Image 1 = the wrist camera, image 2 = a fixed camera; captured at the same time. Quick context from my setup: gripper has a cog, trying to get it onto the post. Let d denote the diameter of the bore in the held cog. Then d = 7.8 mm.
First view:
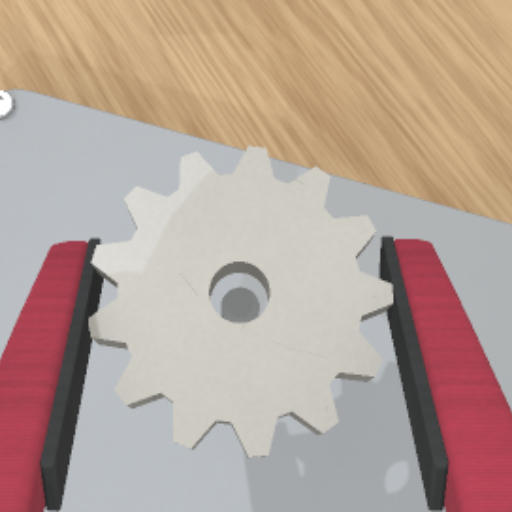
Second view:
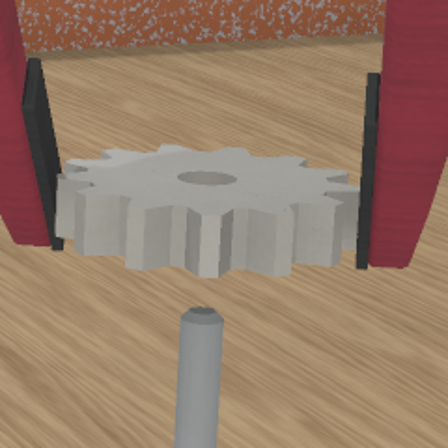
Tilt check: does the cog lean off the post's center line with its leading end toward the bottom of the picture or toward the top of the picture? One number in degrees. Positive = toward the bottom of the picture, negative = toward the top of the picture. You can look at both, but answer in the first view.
0.0

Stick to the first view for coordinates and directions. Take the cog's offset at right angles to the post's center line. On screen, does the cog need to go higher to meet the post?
Yes

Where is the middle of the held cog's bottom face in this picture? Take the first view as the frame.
(239, 301)

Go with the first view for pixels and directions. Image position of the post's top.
(240, 306)

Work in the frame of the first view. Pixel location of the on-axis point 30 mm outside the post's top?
(242, 266)

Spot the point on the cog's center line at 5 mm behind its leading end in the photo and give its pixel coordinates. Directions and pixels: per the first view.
(239, 295)

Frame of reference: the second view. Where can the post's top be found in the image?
(202, 310)

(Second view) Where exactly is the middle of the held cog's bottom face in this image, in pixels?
(203, 236)

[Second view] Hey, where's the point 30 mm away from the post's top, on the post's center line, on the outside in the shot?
(214, 88)

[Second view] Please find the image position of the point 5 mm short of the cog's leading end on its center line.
(205, 199)

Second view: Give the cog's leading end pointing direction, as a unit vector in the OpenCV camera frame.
[-0.01, 0.97, 0.25]

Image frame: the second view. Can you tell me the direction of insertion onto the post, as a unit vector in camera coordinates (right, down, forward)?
[-0.01, 0.97, 0.25]

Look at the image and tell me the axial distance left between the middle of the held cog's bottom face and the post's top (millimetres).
10.4

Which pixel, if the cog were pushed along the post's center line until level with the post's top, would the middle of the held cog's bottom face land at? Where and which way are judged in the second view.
(199, 312)

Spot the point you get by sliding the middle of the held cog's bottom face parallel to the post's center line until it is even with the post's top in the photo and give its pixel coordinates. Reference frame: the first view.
(238, 313)
